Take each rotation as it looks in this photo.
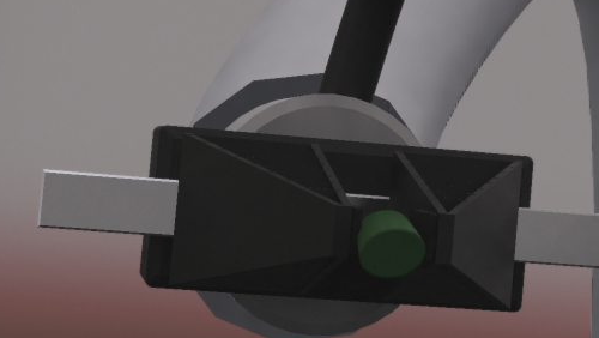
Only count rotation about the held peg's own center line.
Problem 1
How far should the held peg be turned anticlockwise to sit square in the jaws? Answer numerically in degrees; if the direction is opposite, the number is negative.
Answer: -17.4

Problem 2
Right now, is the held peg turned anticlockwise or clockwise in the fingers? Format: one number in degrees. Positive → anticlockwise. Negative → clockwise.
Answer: 17.4
